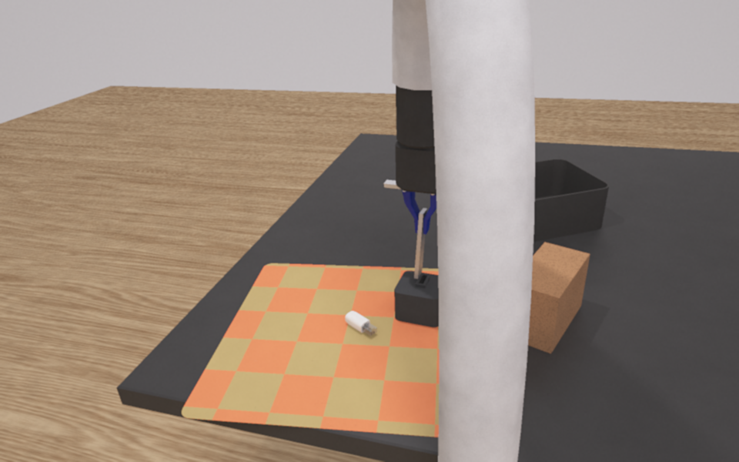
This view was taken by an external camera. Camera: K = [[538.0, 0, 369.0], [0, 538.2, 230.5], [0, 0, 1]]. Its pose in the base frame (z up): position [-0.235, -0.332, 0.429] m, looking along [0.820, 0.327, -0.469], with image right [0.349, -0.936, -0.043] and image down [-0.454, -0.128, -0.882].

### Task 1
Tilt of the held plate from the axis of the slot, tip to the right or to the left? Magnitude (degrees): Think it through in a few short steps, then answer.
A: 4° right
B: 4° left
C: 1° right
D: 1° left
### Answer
Tip at [418, 275]
50 mm back along its center line: [420, 240]
If it were straight, that would be at [418, 241]
The difference has a component of 2.9 px to the right
At about 0.8 px/mm, that's 2.9 / 0.8 = 3.6 mm
Its top leans asin(3.6 / 50) = 4° that way, so its tip points to the left
Answer: B
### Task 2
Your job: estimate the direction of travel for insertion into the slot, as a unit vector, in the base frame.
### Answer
[0.00, 0.00, -1.00]
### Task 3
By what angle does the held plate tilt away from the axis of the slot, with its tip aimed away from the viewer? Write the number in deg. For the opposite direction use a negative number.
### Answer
-4
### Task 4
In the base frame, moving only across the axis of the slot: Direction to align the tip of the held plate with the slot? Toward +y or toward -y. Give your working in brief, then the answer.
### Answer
Move to the right ≈ 6.5 mm, along [0.27, -0.96, 0.00]
Move away from the viewer ≈ -5.5 mm, along [0.96, 0.27, 0.00]
y: 6.5 × -0.96 + -5.5 × 0.27 = -7.7 mm
Answer: -y
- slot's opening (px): [423, 278]
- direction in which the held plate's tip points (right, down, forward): [-0.03, 0.91, 0.41]
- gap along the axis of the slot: 2.0 mm
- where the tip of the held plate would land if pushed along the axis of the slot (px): [418, 276]
